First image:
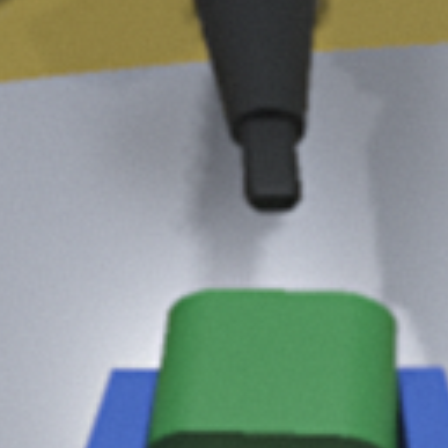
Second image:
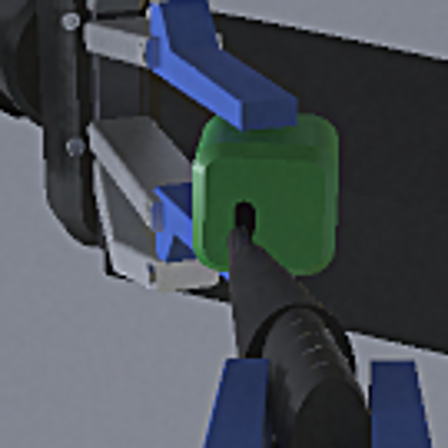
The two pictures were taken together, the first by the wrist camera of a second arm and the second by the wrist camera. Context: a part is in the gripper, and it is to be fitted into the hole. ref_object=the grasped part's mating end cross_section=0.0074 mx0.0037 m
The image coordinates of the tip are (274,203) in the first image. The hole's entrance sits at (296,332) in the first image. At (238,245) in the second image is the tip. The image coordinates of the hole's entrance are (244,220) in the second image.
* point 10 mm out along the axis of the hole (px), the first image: (301,267)
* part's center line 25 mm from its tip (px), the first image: (265,103)
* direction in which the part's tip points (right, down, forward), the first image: [0.04, 0.70, -0.71]
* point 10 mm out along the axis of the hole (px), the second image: (240,242)
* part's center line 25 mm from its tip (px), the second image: (258,291)
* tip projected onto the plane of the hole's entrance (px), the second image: (246,200)
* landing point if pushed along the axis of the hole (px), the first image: (261,333)

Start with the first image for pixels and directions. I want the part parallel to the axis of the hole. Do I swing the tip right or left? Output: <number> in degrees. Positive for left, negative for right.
+6.2

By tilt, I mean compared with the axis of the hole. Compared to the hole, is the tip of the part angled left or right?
Right.

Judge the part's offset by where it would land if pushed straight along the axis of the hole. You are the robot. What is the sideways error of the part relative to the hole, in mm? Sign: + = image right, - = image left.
-4.0 mm

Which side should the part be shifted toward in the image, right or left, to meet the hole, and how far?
Right, 4.0 mm

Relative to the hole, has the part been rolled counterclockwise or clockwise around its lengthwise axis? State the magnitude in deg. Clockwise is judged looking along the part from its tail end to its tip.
2.4 deg counterclockwise

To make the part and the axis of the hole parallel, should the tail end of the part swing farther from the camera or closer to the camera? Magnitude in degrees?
11.7 deg closer

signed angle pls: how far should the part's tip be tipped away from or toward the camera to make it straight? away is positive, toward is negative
+11.7°

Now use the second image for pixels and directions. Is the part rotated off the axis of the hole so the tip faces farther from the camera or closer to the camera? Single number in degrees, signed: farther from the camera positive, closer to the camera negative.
+8.9
